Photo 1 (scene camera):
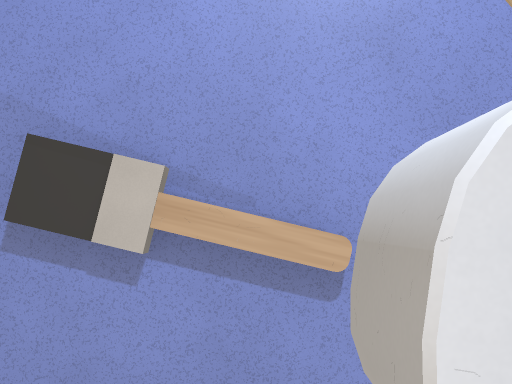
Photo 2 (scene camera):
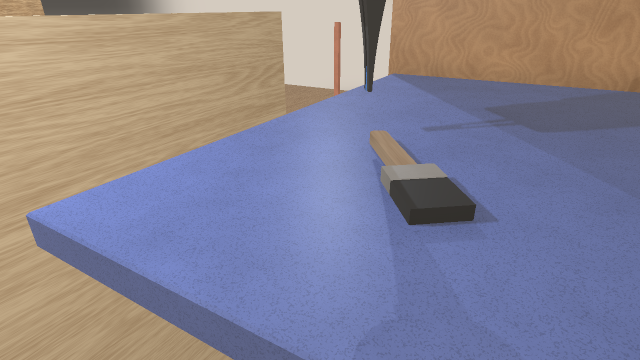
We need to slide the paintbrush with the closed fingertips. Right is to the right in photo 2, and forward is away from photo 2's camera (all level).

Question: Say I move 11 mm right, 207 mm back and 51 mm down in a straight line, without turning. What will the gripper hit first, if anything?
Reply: The paintbrush
